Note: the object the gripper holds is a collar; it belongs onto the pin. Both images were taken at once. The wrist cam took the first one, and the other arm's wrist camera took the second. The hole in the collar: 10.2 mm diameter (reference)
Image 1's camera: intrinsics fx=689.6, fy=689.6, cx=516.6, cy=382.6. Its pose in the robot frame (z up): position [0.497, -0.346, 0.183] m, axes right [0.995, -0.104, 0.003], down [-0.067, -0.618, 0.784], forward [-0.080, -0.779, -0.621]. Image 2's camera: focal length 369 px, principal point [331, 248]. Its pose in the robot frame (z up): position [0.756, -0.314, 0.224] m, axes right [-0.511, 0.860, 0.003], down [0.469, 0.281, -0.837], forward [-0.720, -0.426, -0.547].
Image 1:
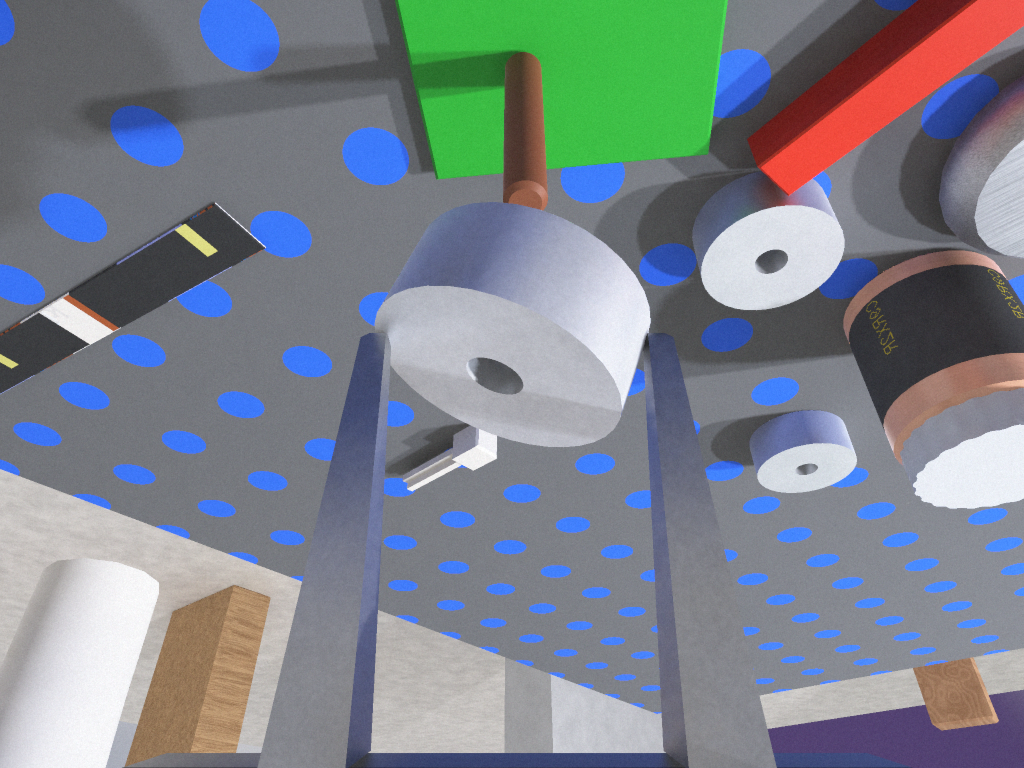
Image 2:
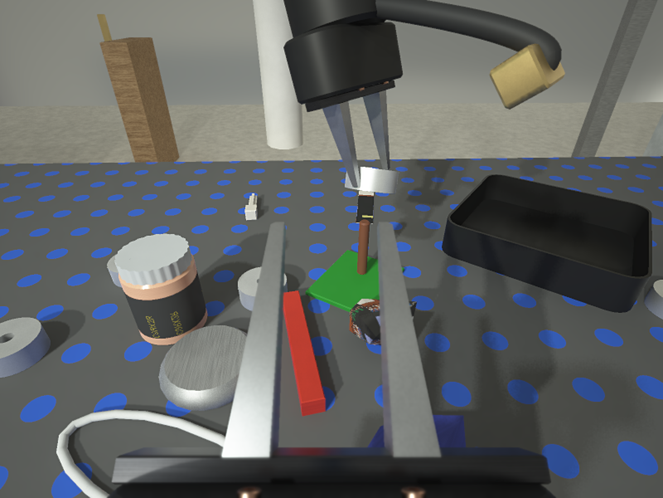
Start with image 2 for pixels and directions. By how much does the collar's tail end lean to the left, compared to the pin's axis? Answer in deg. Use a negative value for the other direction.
-4

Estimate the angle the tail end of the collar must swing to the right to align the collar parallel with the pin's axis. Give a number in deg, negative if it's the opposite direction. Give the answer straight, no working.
-4

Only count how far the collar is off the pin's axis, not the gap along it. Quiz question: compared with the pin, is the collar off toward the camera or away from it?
Toward it

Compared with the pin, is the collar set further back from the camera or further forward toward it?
Further forward

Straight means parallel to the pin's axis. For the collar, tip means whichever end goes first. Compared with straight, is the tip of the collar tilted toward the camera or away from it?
The tip is tilted 21° toward the camera.

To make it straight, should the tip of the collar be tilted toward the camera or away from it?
The tip should be tilted 21° away from the camera.
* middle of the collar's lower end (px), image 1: [531, 296]
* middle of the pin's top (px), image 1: [525, 203]
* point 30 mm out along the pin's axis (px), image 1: [527, 304]
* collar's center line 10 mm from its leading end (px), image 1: [511, 339]
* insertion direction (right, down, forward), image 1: [0.00, -0.78, 0.62]
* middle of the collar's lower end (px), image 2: [369, 190]
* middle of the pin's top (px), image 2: [364, 221]
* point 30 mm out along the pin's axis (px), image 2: [366, 190]
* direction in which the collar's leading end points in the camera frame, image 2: [-0.12, 0.97, 0.22]
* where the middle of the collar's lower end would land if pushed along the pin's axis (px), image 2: [367, 223]
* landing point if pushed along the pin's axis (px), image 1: [528, 188]

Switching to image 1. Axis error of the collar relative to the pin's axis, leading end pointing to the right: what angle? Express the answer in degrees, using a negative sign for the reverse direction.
21

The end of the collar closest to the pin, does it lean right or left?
It leans right.
